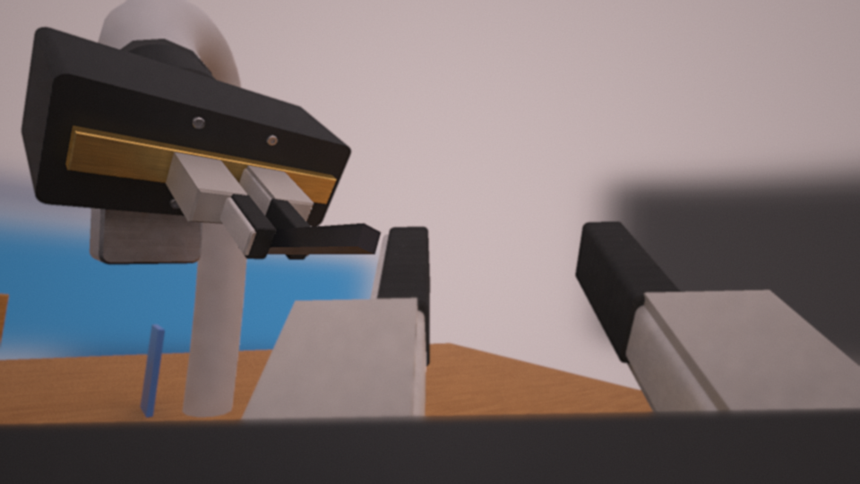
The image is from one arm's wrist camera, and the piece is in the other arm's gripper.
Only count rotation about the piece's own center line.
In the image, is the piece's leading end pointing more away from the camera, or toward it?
toward
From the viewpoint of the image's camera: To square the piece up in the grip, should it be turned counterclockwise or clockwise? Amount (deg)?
counterclockwise, 18.4°
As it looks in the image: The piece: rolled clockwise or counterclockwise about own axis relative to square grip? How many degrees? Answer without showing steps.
clockwise, 18.4°
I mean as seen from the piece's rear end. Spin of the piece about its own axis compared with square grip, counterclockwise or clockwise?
counterclockwise
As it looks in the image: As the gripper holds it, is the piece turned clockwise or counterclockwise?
clockwise
